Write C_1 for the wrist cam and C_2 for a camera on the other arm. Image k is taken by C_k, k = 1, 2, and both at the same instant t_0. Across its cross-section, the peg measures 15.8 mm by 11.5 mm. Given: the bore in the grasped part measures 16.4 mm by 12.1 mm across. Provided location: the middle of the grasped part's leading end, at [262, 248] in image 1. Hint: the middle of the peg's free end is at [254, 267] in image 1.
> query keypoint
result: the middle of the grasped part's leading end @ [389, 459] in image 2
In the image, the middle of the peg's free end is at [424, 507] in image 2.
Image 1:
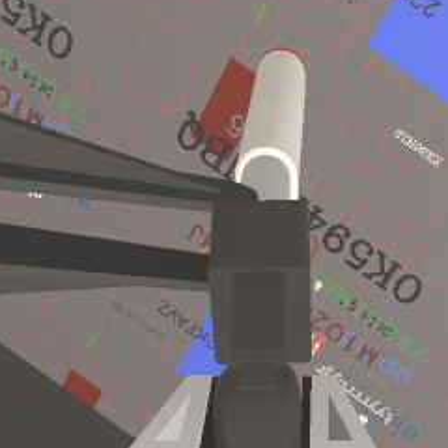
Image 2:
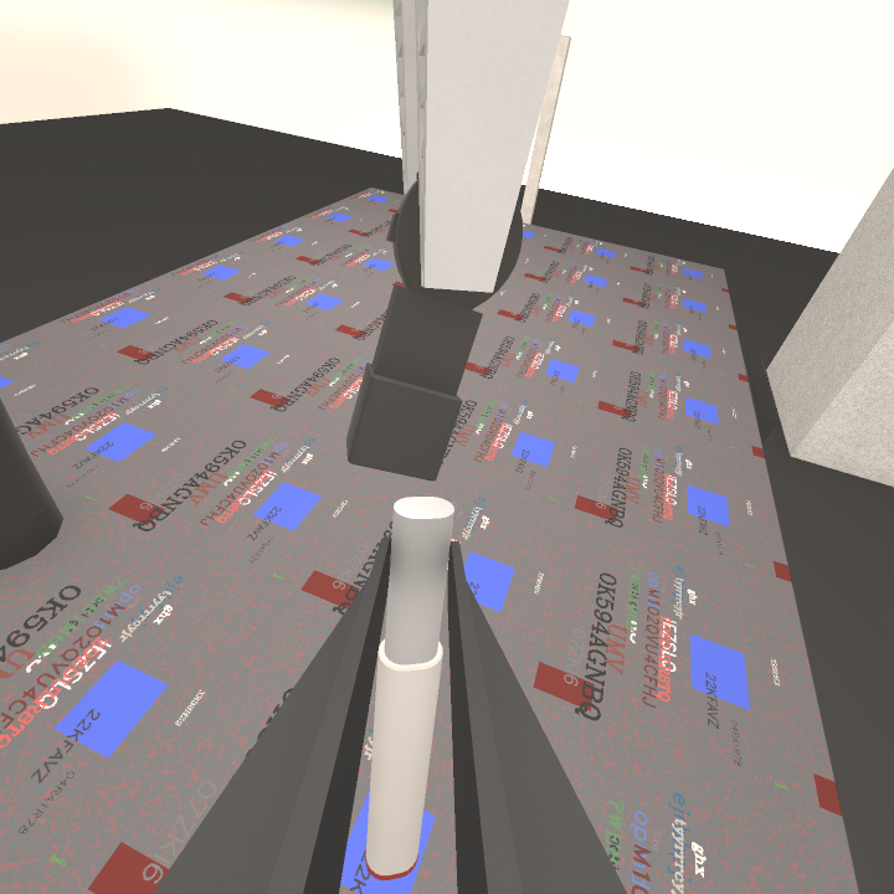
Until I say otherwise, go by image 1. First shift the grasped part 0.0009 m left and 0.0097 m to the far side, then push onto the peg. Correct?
No. Swing the grasped part's rear end 4 deg left and 12 deg to the near side, pivoting on its leading end. Then make that move, and push it straight on.
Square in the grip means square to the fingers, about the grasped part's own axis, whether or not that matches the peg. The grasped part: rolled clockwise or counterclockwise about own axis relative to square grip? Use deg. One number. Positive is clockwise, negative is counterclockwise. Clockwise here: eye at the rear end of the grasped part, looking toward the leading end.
0
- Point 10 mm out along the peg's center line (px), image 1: [251, 288]
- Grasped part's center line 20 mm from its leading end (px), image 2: [412, 383]
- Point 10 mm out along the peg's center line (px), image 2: [427, 472]
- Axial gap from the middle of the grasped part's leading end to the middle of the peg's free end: 0.0124 m
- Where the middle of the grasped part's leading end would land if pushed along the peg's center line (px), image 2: [386, 503]
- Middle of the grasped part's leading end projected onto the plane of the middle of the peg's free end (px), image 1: [265, 223]
